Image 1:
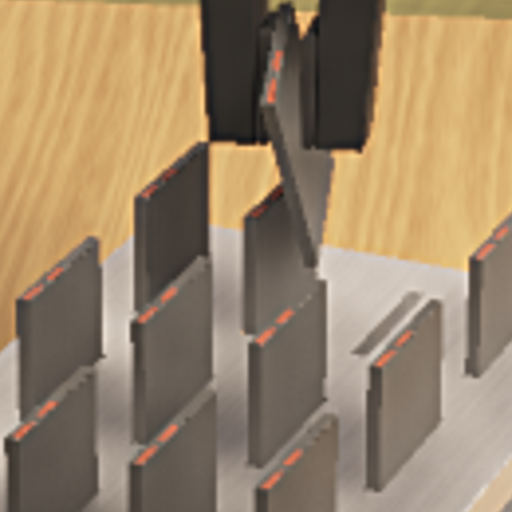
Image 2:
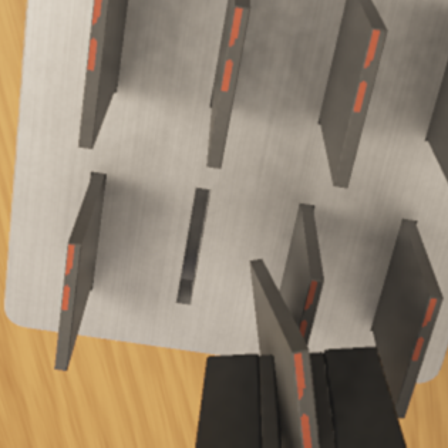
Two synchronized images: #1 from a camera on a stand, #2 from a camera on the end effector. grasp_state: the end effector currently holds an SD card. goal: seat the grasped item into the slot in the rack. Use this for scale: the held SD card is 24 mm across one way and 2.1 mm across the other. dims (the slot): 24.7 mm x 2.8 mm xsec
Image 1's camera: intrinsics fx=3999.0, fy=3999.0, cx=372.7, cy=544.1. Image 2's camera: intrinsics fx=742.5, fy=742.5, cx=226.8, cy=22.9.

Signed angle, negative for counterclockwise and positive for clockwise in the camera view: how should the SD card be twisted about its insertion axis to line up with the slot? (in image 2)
15°
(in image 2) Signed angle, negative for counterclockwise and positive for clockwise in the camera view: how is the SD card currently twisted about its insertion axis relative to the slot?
-15°
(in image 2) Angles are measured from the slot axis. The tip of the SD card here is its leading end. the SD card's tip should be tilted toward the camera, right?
yes
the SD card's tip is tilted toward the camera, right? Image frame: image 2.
no
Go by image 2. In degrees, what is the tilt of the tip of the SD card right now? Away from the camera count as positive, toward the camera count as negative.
+19°
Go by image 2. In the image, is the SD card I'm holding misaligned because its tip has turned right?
No
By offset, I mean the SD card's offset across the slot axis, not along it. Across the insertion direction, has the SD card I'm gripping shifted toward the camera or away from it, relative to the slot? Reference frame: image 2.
It has shifted away from the camera.
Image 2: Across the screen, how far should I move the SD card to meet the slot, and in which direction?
12.2 mm to the left
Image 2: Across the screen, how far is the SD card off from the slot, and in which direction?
12.2 mm to the right
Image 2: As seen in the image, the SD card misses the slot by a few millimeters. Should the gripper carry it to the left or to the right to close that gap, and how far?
To the left, 12.2 mm
